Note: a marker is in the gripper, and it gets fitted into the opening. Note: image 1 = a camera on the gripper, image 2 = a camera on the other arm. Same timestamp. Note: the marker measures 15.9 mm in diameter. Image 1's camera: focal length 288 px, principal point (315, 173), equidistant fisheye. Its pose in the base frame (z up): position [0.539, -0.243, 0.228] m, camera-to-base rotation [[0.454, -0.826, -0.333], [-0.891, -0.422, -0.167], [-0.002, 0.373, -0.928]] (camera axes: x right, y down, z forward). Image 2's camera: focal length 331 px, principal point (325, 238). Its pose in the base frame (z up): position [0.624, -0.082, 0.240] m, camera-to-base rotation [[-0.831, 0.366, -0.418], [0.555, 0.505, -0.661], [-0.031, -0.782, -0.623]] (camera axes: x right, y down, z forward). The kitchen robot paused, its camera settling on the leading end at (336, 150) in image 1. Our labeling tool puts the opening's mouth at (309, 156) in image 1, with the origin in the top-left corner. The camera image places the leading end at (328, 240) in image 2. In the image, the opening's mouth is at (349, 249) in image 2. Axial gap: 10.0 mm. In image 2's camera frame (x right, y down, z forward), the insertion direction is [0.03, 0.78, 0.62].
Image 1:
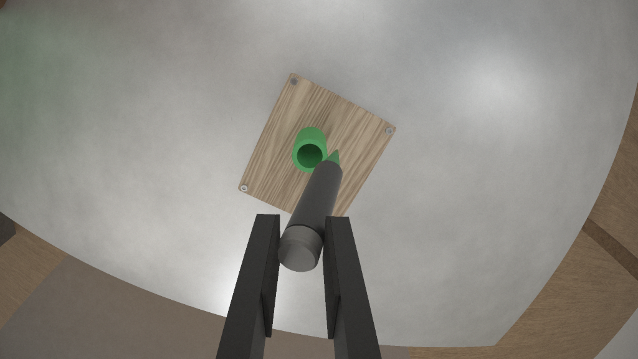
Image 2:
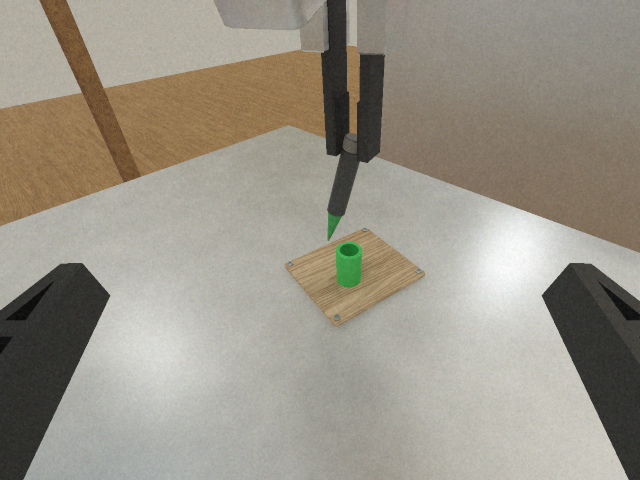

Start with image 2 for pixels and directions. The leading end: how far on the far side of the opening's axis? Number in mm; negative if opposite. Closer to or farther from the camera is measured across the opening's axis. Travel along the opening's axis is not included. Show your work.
Image 2: leading end at (328, 240), opening at (349, 249)
Image 1: leading end at (336, 150), opening at (309, 156)
Let g be the gap along the axis, d the offset away from image 2's camera, and s the offset to the right in image 2
s ≈ -19.2 mm
In image 2 it looks 8.3 mm out along the axis: 0.76 g + 0.65 d + 0.03 s = 8.3
In image 1 it looks -4.9 mm out along the axis: 0.32 g + 0.81 d + 0.5 s = -4.9
Solving: g = 10.1 mm, d = 1.8 mm
Final answer: 1.8
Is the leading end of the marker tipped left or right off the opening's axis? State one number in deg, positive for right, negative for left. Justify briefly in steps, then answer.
Leading end at (328, 240)
50 mm back along its center line: (340, 194)
If it were straight, that would be at (326, 193)
The difference has a component of 13.7 px right
At about 1.22 px/mm, that's 13.7 / 1.22 = 11.2 mm
Its tail end leans asin(11.2 / 50) = 13° that way, so its leading end points left
Final answer: -13
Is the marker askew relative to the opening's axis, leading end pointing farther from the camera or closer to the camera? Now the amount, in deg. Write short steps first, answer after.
If it were straight, the marker would be seen about 51° from end-on
It's seen about 51° from end-on
Its tail end leans 51 - 51 = 0°
Final answer: 0°
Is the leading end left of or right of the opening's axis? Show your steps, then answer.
Leading end at (328, 240), opening at (349, 249)
Gap along the axis ≈ 10.0 mm
Pushed straight in, it lands at (328, 248)
Its miss has a component of 20.6 px left
Scale that way ≈ 1.07 px/mm
Offset = 20.6 / 1.07 = 19.3 mm
Final answer: Left
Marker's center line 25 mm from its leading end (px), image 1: (330, 166)
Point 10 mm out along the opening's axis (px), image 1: (309, 160)
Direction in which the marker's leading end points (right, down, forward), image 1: [0.21, -0.45, 0.87]
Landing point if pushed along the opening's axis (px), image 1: (335, 145)
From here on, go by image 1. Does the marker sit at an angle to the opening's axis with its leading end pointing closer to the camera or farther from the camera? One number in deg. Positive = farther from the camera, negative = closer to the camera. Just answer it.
-5
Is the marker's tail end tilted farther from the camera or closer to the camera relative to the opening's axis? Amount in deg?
5° farther
